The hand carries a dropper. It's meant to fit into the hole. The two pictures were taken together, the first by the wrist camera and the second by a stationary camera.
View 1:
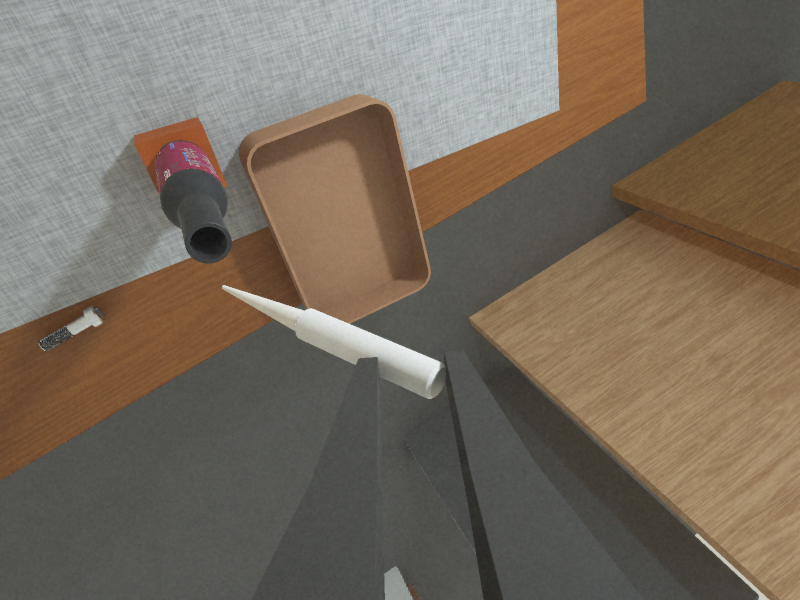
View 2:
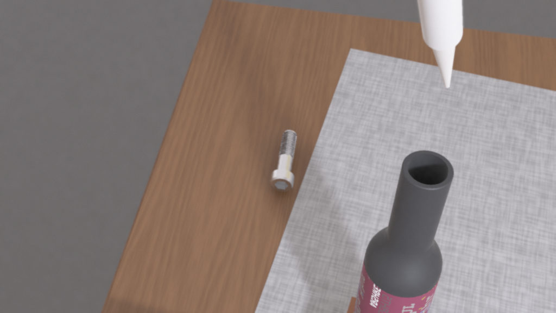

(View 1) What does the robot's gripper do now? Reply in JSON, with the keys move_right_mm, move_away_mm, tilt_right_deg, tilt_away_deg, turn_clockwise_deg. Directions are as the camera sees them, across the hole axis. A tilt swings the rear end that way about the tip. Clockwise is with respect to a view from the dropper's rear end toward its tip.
{"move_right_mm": 0.0, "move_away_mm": -1.0, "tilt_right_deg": -30, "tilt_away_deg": -4, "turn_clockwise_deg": 0}
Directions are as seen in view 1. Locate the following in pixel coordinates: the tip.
(223, 287)
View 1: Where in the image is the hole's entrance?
(209, 243)
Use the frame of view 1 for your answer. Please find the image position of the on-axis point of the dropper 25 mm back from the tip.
(268, 307)
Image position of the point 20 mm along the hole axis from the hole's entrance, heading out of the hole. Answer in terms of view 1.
(214, 261)
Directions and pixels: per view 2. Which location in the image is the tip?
(447, 85)
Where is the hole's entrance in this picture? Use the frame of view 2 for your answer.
(427, 168)
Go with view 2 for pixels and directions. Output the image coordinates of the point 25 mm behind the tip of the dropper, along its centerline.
(444, 57)
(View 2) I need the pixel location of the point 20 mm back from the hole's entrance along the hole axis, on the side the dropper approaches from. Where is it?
(437, 133)
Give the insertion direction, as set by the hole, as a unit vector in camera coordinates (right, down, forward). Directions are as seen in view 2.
[-0.02, 0.66, 0.75]
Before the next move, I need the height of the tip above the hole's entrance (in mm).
43.0
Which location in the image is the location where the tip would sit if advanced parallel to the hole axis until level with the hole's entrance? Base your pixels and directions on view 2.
(425, 168)
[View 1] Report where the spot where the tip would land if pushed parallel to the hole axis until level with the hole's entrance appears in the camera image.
(209, 245)
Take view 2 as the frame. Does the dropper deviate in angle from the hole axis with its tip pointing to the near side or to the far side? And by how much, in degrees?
29° to the far side
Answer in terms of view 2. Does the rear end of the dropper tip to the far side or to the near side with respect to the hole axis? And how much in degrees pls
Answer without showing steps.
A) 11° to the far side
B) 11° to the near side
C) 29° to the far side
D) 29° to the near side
D
